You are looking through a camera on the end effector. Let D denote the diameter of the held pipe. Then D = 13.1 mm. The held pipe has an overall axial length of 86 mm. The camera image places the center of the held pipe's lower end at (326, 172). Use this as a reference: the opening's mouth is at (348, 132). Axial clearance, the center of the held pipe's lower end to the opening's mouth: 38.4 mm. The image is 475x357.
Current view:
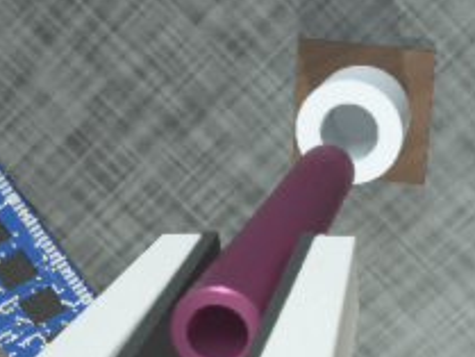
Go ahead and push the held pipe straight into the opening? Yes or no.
Yes. It's lined up and straight, so slide it straight in.
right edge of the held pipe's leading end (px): (355, 172)
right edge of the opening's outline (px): (378, 133)
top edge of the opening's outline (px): (347, 103)
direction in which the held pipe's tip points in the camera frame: [0.02, -0.28, 0.96]
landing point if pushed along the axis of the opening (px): (351, 136)
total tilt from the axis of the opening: 0°
